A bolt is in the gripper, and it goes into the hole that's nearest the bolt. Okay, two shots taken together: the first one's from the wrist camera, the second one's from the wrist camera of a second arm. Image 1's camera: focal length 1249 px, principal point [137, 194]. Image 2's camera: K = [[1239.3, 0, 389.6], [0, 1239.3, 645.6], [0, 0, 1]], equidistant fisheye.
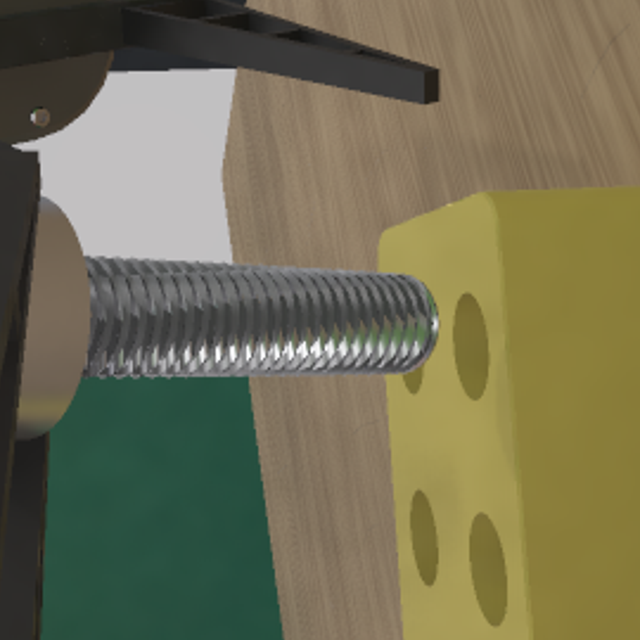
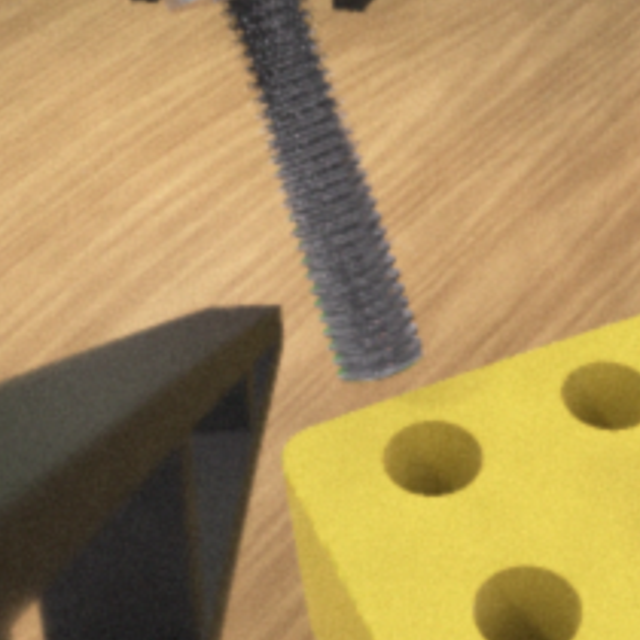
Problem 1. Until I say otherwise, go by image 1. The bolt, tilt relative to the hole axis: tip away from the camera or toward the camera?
Away
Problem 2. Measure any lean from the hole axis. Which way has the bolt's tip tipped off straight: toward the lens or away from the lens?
Away from the lens, by 32°.
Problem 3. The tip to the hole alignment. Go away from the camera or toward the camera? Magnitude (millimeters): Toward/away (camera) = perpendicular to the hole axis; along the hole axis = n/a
Away, 8.3 mm
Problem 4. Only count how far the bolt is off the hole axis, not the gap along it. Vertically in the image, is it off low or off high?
High
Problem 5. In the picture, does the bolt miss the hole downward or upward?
It misses upward in the picture.
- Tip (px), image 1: [402, 323]
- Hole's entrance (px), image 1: [470, 346]
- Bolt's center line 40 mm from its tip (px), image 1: [122, 317]
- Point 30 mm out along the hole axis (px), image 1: [230, 357]
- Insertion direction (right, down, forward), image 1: [1.00, -0.04, 0.07]
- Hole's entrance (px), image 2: [432, 457]
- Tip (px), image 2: [382, 367]
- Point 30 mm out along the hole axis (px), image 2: [428, 285]
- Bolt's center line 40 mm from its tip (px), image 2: [287, 69]
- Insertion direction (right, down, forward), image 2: [0.04, 0.53, 0.85]
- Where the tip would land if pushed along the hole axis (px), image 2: [386, 423]
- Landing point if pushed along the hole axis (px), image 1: [491, 319]
